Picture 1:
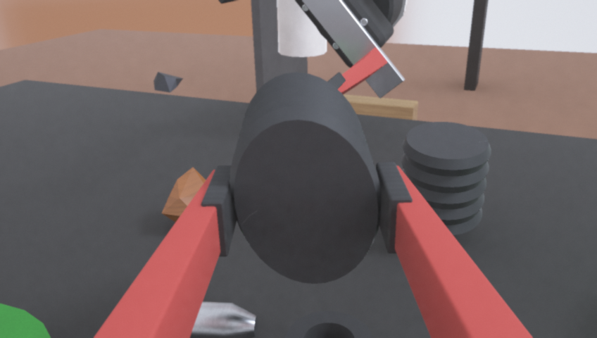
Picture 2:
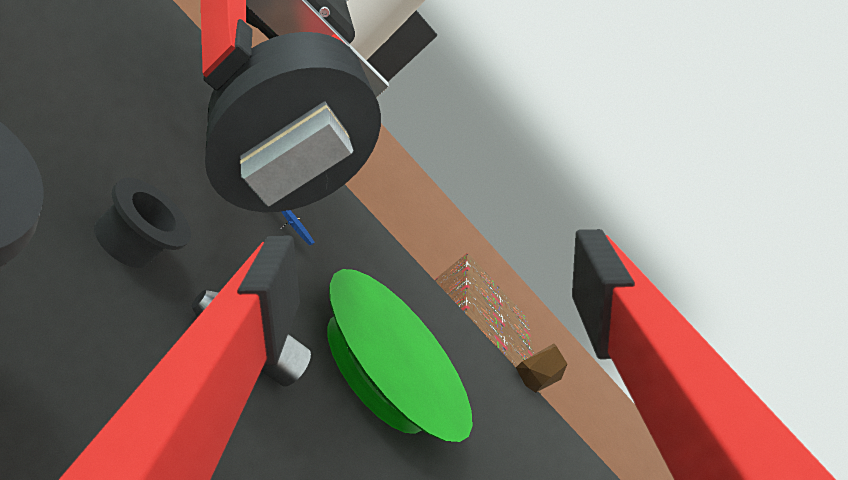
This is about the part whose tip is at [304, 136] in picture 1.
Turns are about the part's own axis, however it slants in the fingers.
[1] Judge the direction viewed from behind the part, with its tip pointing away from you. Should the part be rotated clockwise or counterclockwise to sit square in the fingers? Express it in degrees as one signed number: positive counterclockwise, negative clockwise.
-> -11.3
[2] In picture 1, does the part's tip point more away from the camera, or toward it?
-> Away
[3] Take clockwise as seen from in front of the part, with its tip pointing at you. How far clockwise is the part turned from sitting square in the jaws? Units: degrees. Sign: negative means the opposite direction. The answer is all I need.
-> 11.3
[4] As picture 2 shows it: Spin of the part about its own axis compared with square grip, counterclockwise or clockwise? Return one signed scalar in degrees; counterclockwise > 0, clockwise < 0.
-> -11.3
